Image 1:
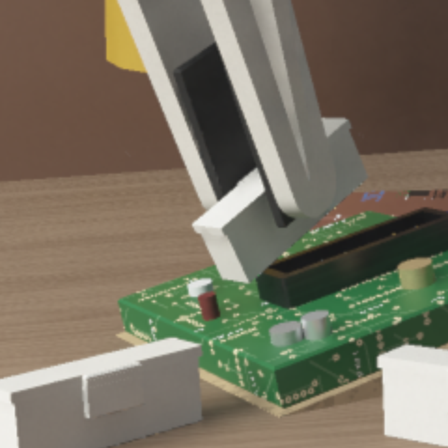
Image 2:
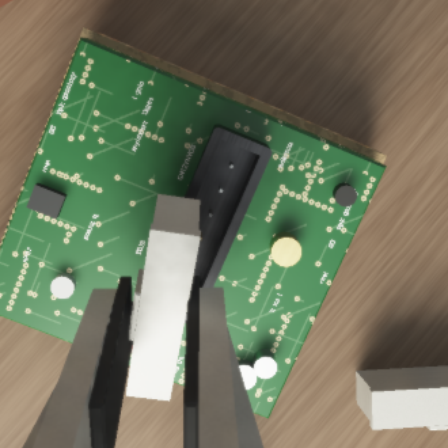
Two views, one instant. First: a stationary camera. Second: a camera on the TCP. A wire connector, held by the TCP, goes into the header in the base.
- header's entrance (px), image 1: (356,241)
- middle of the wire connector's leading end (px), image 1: (297,228)
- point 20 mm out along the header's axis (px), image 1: (338,150)
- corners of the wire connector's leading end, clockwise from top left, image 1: (222,279), (341,175), (368,178), (249,284)
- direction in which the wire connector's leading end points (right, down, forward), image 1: [0.39, 0.79, 0.46]
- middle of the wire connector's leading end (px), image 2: (166,274)
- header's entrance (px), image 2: (205,229)
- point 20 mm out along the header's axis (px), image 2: (204,261)
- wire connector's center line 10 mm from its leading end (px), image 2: (162,306)
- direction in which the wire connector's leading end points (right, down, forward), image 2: [-0.01, -0.41, 0.91]
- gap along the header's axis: 5.8 mm
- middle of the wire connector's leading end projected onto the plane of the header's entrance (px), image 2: (168,265)
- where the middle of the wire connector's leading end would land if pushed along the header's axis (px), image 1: (302,254)

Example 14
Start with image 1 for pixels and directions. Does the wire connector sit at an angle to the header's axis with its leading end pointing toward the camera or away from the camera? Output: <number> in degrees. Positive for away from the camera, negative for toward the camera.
12

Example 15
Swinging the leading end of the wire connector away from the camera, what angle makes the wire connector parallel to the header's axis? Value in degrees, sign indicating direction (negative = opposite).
-12

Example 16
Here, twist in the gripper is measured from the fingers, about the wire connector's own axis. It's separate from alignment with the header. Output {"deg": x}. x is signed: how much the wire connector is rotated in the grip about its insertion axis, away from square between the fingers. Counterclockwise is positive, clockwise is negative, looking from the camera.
{"deg": -9}

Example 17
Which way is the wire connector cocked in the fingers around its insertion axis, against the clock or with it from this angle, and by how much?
With the clock, 9°

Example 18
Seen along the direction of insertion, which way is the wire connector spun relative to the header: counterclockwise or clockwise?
It's spun counterclockwise.

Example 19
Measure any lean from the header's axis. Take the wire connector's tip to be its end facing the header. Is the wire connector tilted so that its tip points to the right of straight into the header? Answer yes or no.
yes

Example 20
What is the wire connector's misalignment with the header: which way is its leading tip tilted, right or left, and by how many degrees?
Right, 10 degrees

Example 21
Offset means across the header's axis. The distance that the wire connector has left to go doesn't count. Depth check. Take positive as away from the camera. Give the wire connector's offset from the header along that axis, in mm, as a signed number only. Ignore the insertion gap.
-1.0

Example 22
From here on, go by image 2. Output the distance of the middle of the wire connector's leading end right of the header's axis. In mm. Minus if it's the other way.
-7.4

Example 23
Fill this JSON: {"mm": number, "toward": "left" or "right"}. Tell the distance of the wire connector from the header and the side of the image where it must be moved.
{"mm": 7.4, "toward": "right"}
